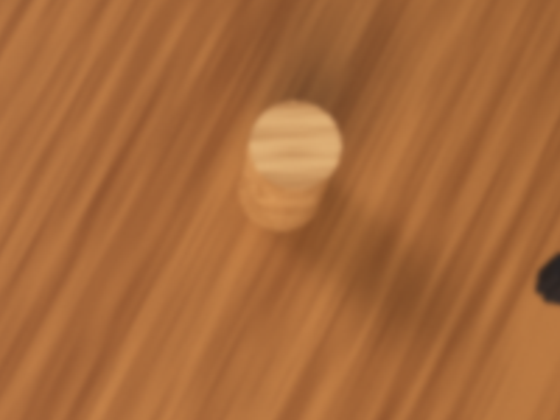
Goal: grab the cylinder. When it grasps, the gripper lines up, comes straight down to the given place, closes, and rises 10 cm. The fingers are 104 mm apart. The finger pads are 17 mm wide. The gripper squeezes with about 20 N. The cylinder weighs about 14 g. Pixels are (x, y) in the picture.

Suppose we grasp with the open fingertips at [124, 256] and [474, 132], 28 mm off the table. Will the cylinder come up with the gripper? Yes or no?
Yes
